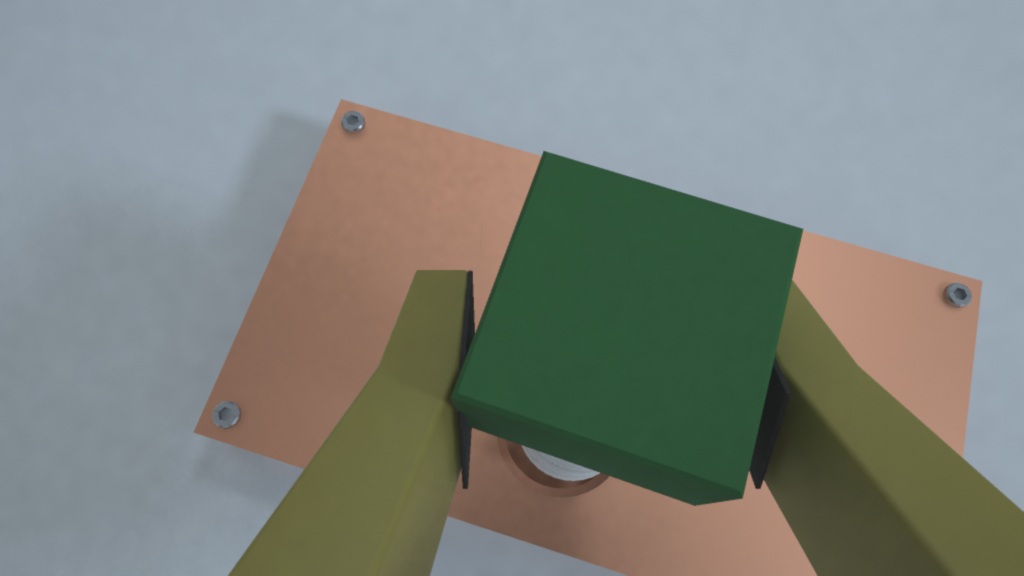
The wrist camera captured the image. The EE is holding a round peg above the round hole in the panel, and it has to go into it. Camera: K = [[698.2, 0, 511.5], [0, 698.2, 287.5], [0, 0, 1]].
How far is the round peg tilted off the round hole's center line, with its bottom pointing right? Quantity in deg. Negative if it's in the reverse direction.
1
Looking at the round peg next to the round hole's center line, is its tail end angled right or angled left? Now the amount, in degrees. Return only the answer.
Left, 1 degree
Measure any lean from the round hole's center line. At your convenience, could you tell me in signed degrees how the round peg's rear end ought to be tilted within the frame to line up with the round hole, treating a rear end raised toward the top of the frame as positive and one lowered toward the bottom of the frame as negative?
-2°
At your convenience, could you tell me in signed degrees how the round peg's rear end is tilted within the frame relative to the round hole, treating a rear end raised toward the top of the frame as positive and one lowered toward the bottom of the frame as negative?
+2°
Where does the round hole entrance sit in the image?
(561, 429)
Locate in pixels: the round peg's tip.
(571, 425)
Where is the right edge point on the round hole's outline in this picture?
(617, 429)
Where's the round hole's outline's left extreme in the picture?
(504, 429)
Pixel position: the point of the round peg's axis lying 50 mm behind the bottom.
(601, 371)
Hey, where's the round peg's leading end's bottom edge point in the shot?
(572, 480)
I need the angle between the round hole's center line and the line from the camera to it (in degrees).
8 degrees
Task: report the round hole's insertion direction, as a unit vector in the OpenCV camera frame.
[-0.01, 0.30, 0.95]
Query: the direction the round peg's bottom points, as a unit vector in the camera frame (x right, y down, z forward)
[0.00, 0.33, 0.94]
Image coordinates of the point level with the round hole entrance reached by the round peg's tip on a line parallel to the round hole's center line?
(567, 430)
